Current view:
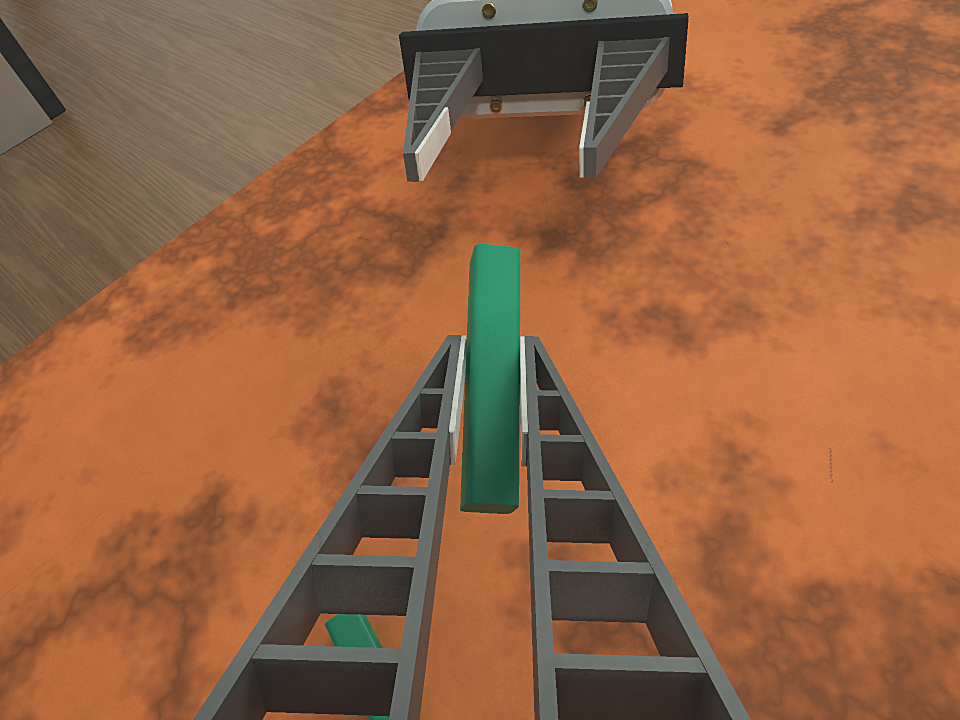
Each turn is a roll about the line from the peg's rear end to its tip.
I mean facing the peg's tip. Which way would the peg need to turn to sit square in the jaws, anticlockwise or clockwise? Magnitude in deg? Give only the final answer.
11° clockwise
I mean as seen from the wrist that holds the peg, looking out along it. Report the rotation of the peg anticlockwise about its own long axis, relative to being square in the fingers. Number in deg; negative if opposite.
-11
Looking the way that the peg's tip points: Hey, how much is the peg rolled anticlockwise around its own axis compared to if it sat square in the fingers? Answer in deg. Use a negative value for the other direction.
-11
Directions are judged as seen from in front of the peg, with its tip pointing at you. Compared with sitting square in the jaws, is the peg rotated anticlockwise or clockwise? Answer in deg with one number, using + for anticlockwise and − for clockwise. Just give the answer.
11
